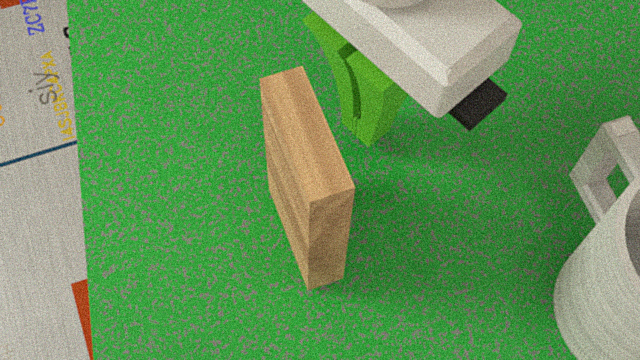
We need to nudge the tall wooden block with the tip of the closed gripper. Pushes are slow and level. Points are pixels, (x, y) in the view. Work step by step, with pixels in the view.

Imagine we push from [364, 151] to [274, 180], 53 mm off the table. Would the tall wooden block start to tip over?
Center of mass: [305, 188]
The push is 53 mm up, and the edge of the base is 9 mm past the center of mass.
Tipping takes table friction over about 0.2, and most tables have more.
Answer: Yes
